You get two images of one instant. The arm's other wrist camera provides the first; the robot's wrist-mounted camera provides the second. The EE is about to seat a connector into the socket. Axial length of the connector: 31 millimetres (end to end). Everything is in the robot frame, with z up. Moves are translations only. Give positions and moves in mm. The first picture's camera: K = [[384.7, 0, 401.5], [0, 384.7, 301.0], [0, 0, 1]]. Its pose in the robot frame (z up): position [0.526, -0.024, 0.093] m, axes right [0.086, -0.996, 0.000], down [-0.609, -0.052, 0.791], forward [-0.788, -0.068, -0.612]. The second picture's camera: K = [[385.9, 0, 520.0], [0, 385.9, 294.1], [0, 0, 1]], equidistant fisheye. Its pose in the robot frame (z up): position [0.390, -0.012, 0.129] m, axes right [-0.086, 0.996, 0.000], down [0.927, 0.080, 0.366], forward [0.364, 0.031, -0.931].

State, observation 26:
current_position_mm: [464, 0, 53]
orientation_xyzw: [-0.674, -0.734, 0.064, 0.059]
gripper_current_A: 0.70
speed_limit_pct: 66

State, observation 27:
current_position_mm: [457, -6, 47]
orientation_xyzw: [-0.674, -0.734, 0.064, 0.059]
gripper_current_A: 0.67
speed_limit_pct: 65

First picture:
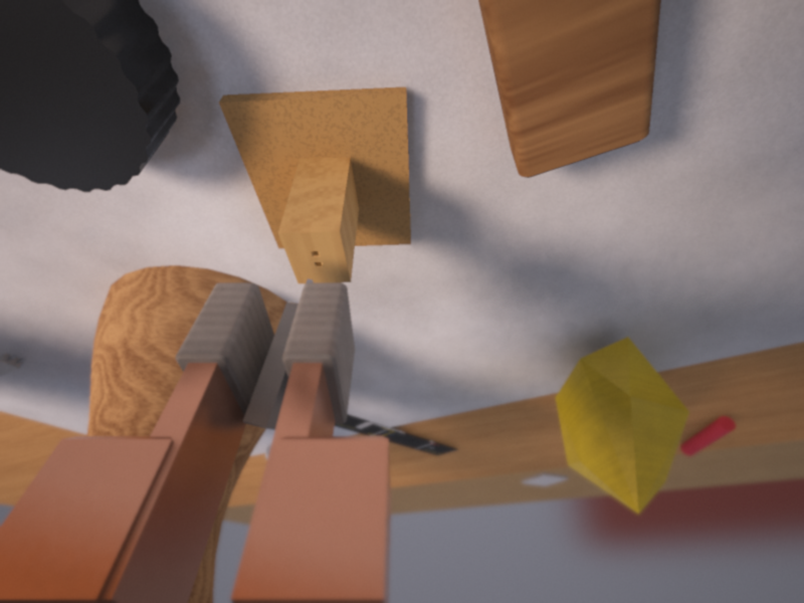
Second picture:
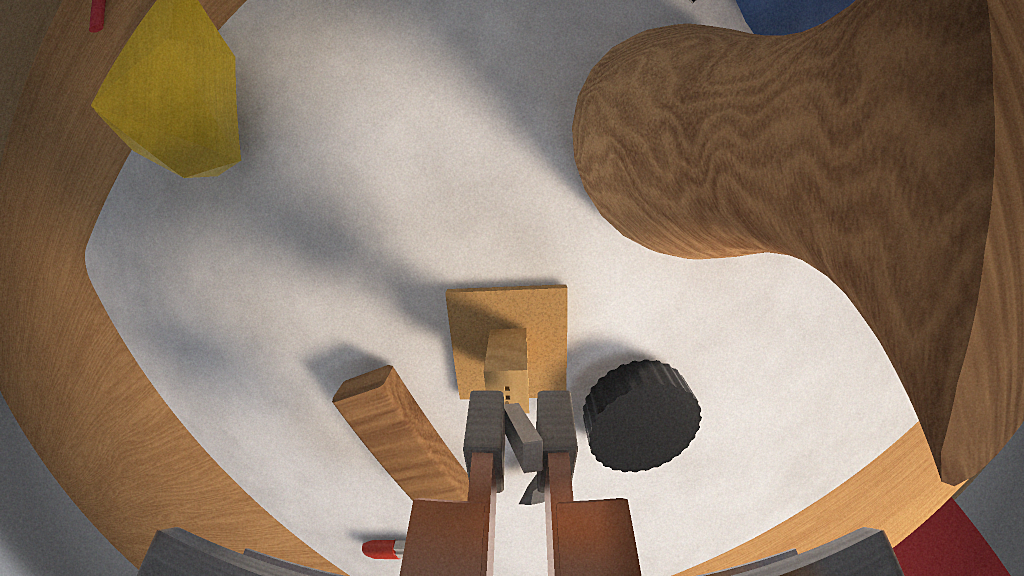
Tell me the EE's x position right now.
457 mm
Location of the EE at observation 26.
[464, 0, 53]
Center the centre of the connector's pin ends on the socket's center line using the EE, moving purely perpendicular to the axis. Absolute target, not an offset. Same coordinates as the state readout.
[457, -6, 47]
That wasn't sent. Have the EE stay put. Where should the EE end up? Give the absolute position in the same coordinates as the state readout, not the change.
[457, -6, 47]
